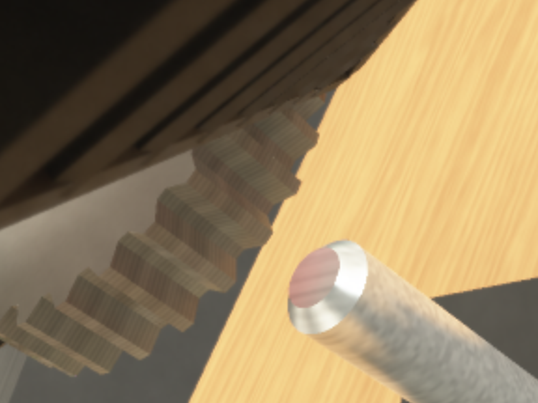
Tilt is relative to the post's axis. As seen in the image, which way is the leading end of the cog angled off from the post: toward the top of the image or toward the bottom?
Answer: bottom

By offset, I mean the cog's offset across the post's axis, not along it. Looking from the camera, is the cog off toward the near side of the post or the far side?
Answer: Far side

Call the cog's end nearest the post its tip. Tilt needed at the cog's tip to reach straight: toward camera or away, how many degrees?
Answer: Toward, 1.7°

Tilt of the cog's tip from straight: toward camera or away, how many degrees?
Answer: Away, 1.7°

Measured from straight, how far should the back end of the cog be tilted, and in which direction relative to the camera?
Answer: 1.7°, away from the camera
